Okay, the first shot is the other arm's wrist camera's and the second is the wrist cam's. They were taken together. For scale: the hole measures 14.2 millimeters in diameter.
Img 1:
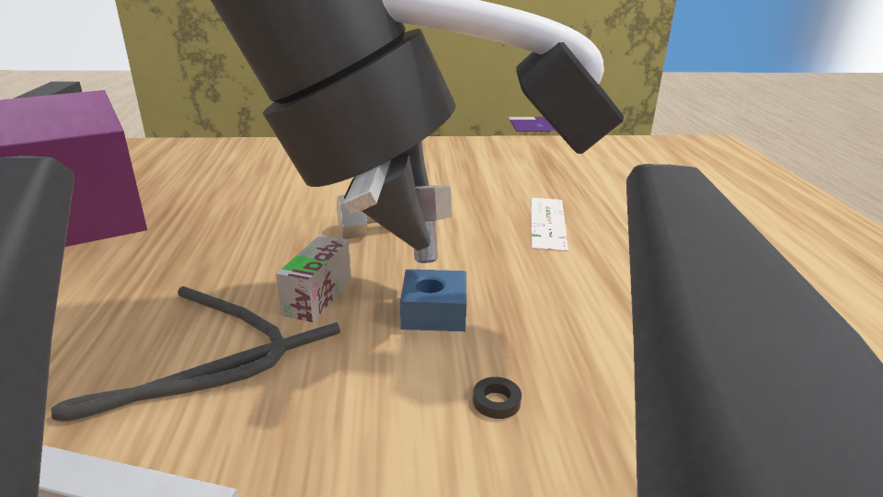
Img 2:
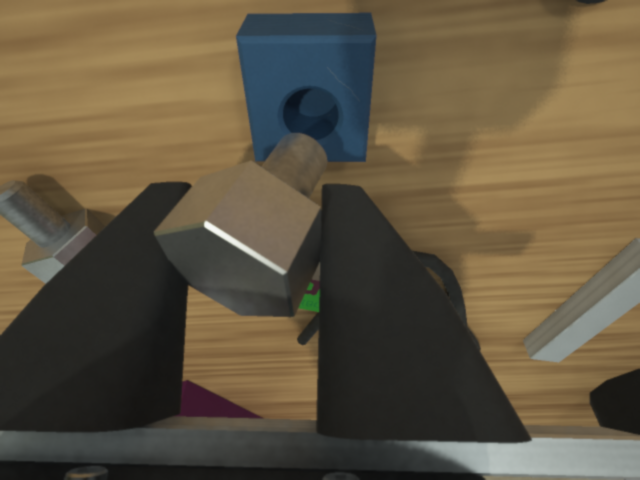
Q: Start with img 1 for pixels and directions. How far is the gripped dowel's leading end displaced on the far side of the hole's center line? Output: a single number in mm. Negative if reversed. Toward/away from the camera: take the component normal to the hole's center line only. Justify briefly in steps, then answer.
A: Img 1: leading end at (426, 261), hole at (429, 284)
Img 2: leading end at (305, 151), hole at (310, 118)
Let g be the gap along the axis, d the offset away from img 1's camera, and s the offset to the right in img 1
s ≈ -1.6 mm
In img 1 it looks 11.4 mm out along the axis: 0.85 g + 0.52 d = 11.4
In img 2 it looks -0.6 mm across the axis (right is positive): -0.99 d - 0.15 s = -0.6
Solving: g = 12.9 mm, d = 0.8 mm
Answer: 0.8

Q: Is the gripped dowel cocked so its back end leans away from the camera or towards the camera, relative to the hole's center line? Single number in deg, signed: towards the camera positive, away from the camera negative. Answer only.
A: -20

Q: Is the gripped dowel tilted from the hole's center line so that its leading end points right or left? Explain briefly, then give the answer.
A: Leading end at (426, 261)
30 mm back along its center line: (422, 201)
If it were straight, that would be at (427, 206)
The difference has a component of 4.9 px left
At about 2.07 px/mm, that's 4.9 / 2.07 = 2.4 mm
Its back end leans asin(2.4 / 30) = 5° that way, so its leading end points right
Answer: Right

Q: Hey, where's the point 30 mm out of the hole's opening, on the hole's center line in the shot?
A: (430, 231)

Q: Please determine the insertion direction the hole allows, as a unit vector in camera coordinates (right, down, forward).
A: [-0.02, 0.88, 0.47]

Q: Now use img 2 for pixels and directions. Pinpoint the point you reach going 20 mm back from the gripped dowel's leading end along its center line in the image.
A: (267, 211)

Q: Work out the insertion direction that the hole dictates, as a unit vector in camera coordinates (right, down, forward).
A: [0.02, -0.71, 0.70]

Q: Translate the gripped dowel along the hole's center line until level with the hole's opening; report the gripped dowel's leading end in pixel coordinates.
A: (307, 124)

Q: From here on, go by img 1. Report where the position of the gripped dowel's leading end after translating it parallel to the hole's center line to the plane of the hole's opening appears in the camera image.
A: (426, 283)
